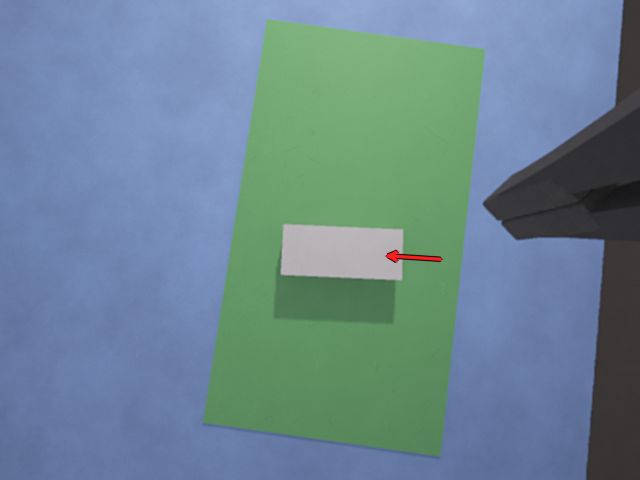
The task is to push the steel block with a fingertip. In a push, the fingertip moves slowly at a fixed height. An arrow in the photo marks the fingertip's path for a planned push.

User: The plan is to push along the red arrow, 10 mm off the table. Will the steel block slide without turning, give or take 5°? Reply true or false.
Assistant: true
